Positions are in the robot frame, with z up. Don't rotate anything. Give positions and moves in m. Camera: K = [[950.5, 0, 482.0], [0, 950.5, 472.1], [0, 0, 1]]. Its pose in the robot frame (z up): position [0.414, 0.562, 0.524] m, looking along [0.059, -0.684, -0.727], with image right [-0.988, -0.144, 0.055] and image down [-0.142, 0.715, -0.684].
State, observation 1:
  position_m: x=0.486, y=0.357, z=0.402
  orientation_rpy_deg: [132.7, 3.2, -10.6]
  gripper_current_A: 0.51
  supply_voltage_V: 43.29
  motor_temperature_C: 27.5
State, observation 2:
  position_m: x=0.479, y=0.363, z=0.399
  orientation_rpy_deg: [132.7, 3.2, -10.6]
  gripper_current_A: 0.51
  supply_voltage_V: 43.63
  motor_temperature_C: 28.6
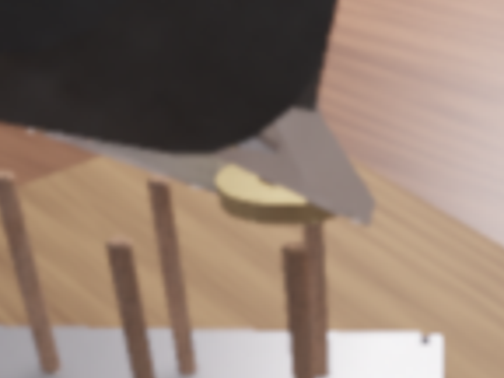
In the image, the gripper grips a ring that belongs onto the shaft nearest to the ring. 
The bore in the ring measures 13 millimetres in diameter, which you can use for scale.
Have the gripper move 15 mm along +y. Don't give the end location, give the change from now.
x=0.000, y=0.015, z=0.000
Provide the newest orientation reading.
[132.7, 3.2, -10.6]
